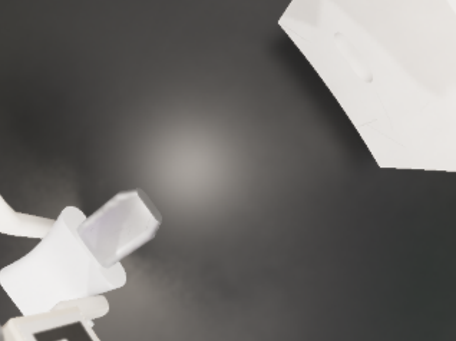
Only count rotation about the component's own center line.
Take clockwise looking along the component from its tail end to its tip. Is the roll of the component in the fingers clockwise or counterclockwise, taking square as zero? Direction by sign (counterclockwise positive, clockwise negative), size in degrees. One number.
-17
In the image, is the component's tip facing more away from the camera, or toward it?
toward
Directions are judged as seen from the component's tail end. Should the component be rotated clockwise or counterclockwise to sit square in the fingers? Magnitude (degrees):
counterclockwise, 17°
